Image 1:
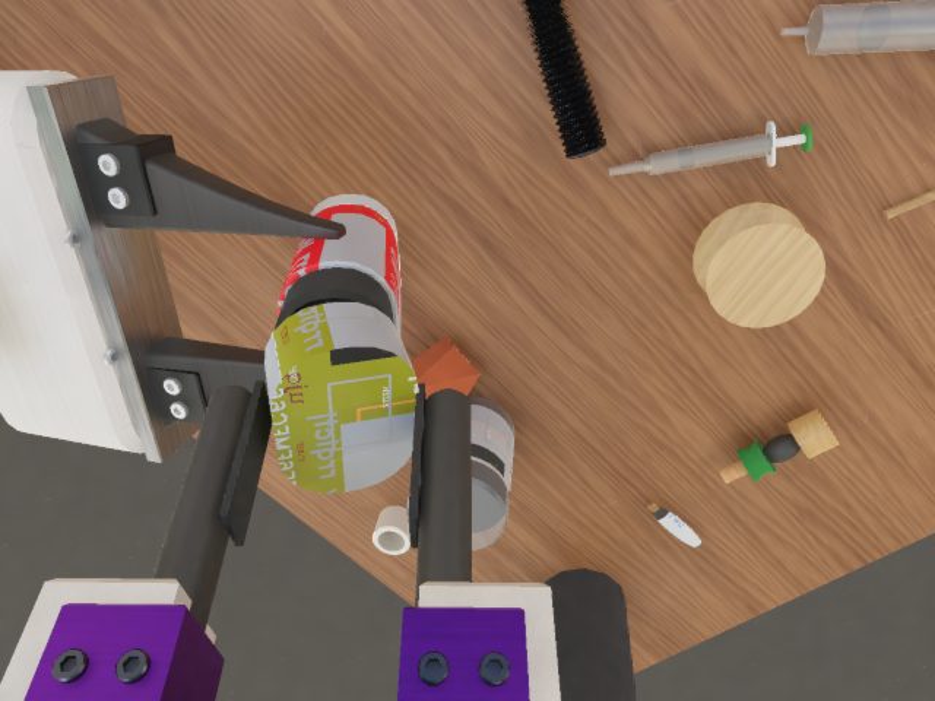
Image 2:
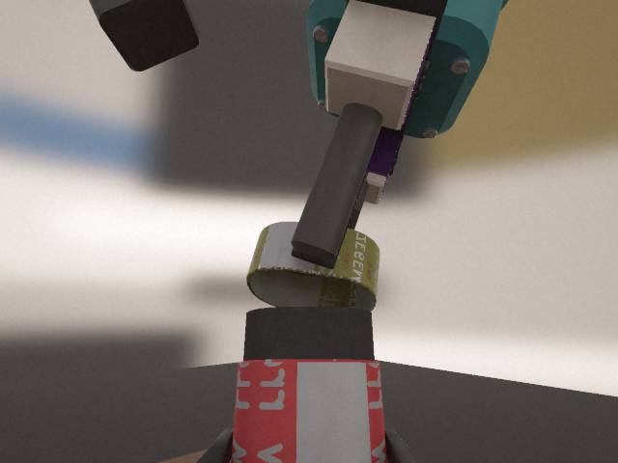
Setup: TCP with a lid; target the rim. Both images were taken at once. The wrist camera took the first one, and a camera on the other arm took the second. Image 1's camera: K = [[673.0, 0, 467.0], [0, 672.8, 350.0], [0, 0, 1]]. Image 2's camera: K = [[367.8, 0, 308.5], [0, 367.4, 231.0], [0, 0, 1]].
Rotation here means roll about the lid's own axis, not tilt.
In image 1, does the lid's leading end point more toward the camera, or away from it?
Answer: Away

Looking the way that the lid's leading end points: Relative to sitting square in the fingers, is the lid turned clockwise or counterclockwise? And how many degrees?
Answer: Clockwise, 2°

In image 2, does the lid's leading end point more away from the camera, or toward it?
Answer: Toward

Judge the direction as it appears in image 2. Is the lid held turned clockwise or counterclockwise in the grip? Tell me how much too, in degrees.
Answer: Counterclockwise, 2°

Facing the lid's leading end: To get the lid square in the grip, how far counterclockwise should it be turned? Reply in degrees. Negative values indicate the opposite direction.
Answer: -2
